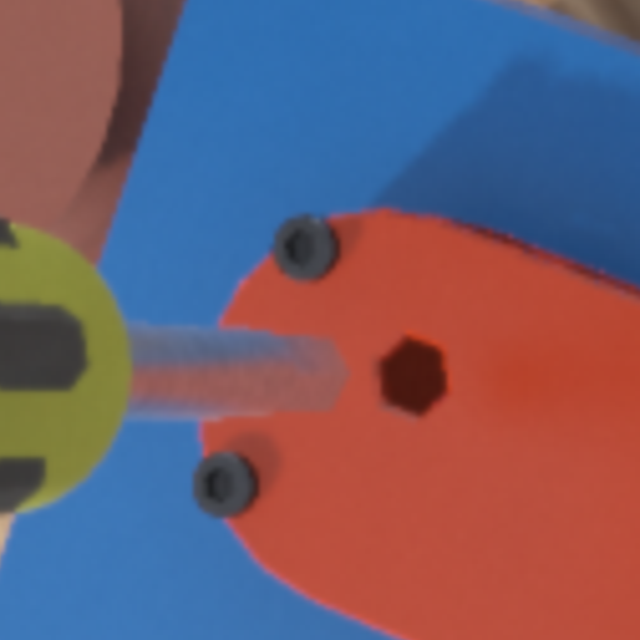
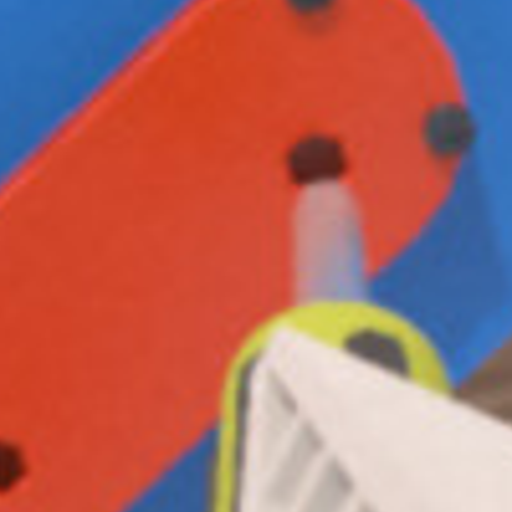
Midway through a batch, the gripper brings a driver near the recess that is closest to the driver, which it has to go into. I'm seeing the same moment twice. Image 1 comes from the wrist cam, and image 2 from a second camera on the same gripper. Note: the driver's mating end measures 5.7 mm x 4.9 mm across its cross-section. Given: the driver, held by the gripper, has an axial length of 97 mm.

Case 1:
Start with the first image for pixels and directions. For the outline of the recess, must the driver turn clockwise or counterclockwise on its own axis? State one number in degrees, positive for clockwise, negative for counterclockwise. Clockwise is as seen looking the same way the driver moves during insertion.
21
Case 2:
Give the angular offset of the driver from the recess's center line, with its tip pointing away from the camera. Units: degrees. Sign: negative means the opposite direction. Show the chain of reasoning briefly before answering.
If it were straight, the driver would be seen about 27° from end-on
It's seen about 22° from end-on
Its rear end leans 27 - 22 = 5° towards the camera, so its tip points away from the camera
Final answer: 5
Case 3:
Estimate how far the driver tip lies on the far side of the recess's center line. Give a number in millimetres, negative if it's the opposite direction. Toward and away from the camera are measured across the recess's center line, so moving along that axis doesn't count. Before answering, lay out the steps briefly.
The first image: tip at (313, 374), recess at (410, 375)
The second image: tip at (326, 208), recess at (318, 165)
Let g be the gap along the axis, d the offset away from the first image's camera, and s the offset downward in the first image
s ≈ 0.2 mm
In the first image it looks 6.6 mm out along the axis: 0.43 g + 0.9 d = 6.6
In the second image it looks 3.7 mm out along the axis: 0.21 g - 0.67 d - 0.71 s = 3.7
Solving: g = 16.5 mm, d = -0.6 mm
Final answer: -0.6
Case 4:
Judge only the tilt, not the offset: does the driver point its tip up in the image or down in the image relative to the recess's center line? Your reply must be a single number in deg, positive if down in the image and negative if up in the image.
-1
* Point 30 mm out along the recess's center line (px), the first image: (205, 366)
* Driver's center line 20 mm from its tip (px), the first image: (192, 372)
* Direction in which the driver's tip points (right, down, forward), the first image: [0.24, 0.00, 0.97]
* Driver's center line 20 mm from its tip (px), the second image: (330, 285)
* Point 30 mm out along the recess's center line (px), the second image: (344, 241)
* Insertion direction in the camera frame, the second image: [-0.06, -0.26, 0.96]
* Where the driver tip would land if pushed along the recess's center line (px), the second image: (313, 170)
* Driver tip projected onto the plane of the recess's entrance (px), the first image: (417, 378)
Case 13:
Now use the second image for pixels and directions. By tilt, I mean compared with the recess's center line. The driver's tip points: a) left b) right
b
